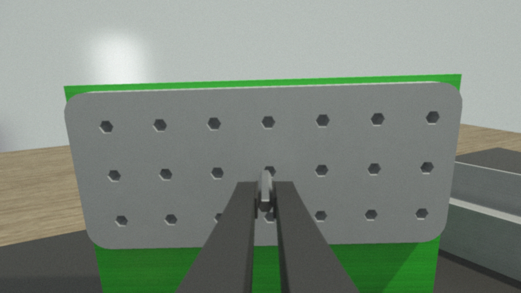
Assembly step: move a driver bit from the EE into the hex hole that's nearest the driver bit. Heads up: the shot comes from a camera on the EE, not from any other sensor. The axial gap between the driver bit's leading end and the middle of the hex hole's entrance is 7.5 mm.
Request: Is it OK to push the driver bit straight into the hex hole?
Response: No. Shift the driver bit 2.0 mm right and 1.4 mm away from the camera. Then guide it straight in.
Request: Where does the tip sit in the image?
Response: (265, 174)
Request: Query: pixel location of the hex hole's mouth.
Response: (269, 171)
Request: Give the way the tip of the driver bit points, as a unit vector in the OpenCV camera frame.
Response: [0.01, -0.26, 0.97]
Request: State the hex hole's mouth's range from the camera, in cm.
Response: 14.1 cm
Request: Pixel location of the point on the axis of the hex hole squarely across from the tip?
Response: (269, 177)
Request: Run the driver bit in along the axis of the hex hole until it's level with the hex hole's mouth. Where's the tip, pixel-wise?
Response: (264, 169)
